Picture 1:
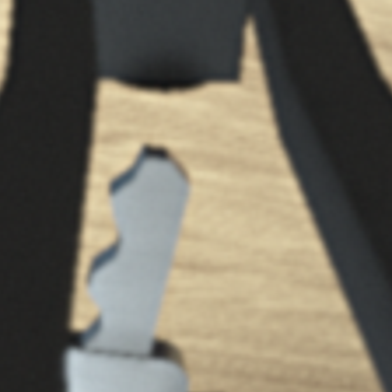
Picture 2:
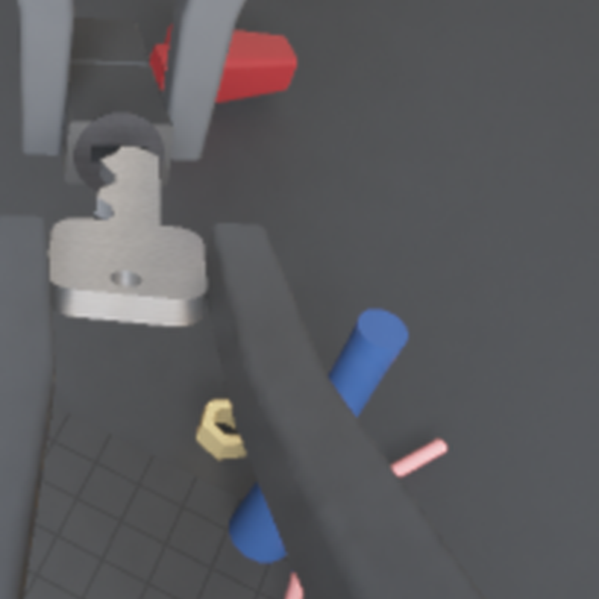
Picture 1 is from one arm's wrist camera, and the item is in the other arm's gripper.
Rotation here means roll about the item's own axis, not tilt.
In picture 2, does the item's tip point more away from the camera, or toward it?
Away

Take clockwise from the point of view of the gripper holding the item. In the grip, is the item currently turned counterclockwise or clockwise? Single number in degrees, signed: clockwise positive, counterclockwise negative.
0
